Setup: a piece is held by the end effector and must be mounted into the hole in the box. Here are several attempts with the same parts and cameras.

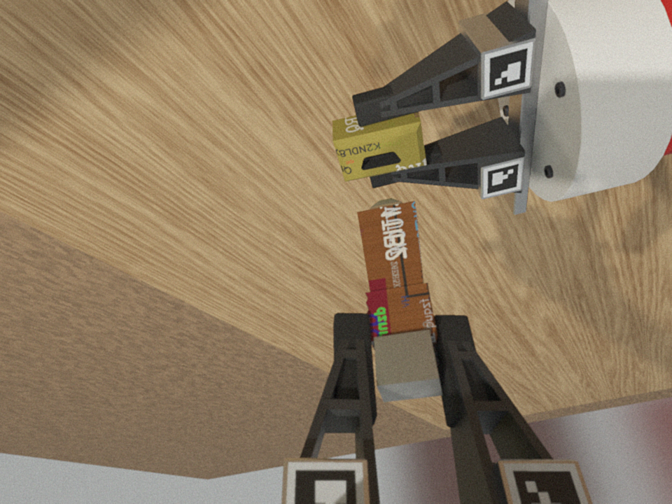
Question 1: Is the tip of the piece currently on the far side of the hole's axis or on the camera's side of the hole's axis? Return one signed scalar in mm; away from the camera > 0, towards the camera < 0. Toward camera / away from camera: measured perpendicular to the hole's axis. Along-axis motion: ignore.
2

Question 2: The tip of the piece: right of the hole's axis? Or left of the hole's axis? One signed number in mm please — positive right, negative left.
0

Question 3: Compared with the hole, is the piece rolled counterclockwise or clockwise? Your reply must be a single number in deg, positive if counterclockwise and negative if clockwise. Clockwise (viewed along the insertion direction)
0.3

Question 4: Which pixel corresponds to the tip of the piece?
(385, 201)

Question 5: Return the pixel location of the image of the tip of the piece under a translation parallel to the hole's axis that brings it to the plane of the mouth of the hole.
(380, 164)

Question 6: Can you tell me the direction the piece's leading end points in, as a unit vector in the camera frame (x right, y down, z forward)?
[-0.01, -0.77, 0.64]

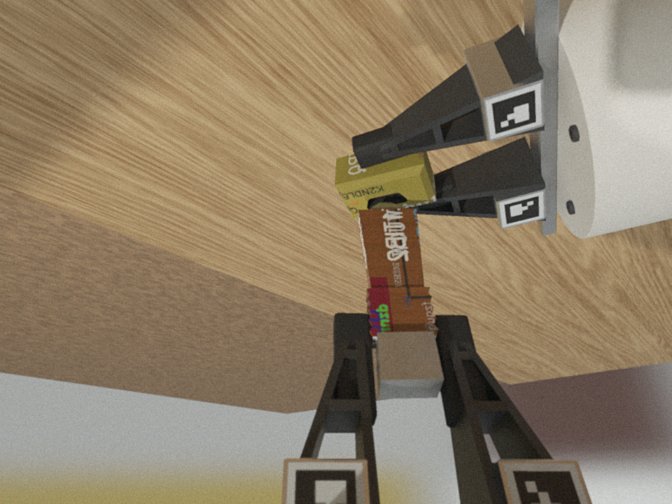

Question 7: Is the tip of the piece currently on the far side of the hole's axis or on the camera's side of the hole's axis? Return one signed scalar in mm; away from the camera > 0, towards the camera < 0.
-3

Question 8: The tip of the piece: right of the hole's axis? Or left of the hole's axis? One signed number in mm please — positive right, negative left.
0

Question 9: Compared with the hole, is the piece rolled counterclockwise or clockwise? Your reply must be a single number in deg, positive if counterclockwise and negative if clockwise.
-20.7

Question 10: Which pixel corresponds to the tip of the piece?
(385, 204)

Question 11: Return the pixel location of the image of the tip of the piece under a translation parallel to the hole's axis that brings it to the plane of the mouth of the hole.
(385, 195)

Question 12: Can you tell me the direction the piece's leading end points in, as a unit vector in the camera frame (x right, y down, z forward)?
[-0.01, -0.74, 0.67]

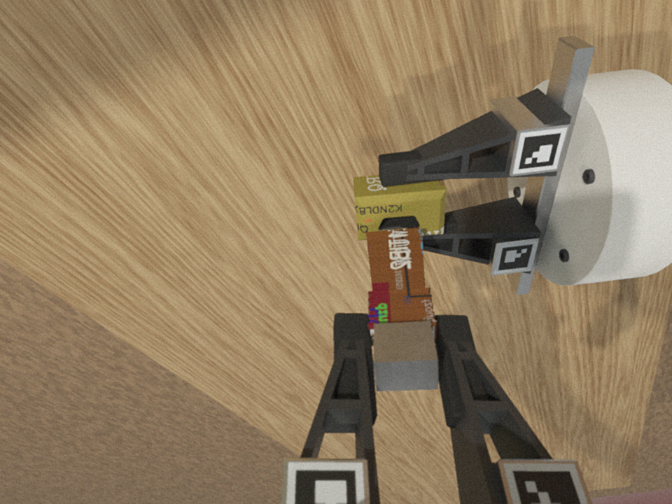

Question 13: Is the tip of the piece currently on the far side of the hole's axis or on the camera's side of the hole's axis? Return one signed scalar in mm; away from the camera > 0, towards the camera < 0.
2

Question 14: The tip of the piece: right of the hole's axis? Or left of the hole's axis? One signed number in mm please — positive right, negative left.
-2

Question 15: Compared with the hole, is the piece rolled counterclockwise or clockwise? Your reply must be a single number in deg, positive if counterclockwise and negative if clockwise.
1.8

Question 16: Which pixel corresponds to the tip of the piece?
(393, 228)

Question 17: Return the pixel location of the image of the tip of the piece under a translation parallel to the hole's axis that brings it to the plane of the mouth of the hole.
(393, 228)

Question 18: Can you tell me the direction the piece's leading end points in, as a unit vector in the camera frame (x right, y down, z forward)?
[0.06, -0.56, 0.82]

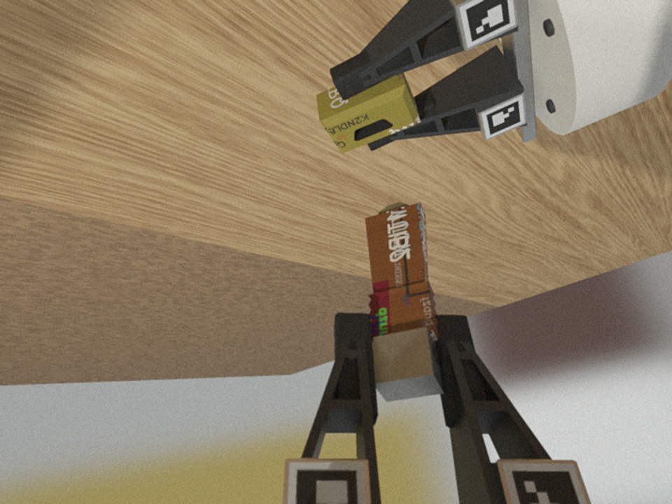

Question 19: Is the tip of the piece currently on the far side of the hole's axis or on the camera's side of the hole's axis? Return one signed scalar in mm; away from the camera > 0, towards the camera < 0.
10

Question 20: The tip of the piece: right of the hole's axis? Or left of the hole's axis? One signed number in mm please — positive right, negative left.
2

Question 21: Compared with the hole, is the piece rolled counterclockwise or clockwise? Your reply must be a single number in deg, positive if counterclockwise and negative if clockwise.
-1.7

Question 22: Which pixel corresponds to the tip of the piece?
(394, 205)

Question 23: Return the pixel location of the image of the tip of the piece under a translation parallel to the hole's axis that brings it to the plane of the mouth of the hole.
(380, 145)

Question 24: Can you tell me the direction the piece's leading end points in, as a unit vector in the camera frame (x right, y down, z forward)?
[0.04, -0.74, 0.68]

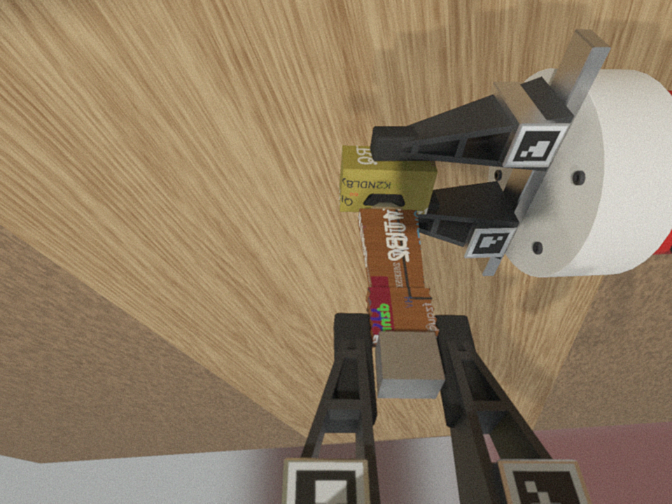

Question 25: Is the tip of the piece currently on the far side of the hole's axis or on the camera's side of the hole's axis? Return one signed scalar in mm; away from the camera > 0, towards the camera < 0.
0

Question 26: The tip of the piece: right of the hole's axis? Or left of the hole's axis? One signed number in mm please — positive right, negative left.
0

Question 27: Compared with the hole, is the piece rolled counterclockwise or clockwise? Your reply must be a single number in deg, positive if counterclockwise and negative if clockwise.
0.0

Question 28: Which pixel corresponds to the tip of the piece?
(385, 204)

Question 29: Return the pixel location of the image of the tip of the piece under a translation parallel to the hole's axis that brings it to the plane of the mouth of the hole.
(384, 200)

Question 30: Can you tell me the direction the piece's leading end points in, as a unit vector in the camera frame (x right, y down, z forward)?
[-0.01, -0.74, 0.67]

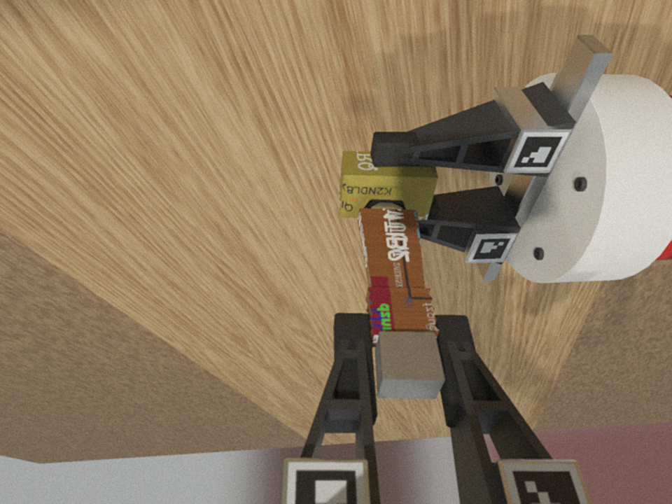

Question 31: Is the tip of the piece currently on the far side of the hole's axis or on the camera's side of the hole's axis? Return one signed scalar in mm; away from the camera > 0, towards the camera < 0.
-1

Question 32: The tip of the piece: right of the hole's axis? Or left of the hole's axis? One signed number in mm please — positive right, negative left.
0

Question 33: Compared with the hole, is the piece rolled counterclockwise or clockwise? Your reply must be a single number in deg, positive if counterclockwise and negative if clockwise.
0.0

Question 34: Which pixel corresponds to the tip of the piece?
(385, 204)

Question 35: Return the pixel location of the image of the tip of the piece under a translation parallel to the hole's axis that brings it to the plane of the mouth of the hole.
(385, 204)

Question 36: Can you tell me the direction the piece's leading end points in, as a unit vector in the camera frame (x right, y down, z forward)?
[-0.01, -0.74, 0.67]

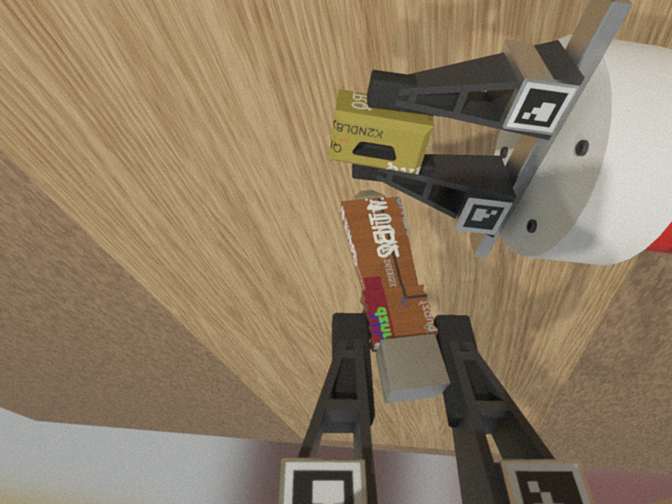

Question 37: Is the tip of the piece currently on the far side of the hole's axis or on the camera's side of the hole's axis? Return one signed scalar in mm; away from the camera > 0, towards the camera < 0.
10

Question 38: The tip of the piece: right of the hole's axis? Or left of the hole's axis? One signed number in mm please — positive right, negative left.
-2

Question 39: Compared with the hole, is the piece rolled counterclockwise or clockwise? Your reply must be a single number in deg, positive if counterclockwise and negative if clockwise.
3.7

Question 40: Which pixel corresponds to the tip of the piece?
(366, 192)

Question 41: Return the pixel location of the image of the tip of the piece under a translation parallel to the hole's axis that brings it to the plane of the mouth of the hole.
(368, 173)

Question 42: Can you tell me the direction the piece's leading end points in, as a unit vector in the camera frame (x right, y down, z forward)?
[-0.14, -0.82, 0.55]

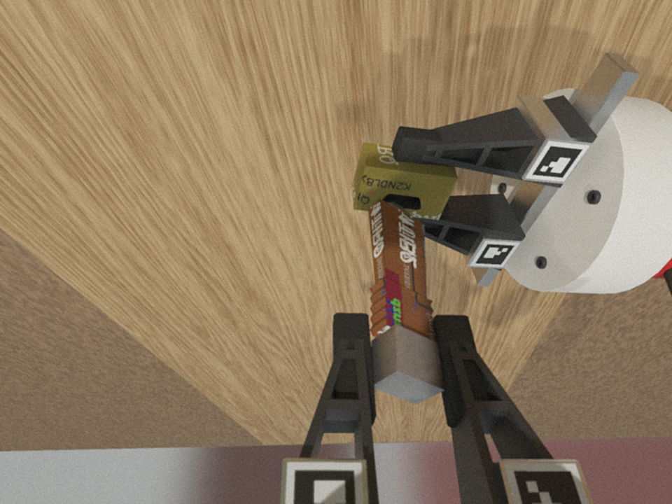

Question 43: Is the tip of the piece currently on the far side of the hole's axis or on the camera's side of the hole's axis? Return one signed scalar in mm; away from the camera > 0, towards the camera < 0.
1

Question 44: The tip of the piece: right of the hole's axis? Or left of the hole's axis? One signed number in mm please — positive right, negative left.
-2

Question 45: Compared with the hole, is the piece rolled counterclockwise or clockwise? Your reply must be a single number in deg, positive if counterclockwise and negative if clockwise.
-23.9

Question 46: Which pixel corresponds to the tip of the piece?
(396, 206)

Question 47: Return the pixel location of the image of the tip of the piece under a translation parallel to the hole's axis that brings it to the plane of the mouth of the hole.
(395, 204)

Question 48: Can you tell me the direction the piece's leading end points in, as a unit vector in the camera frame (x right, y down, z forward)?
[0.05, -0.73, 0.68]
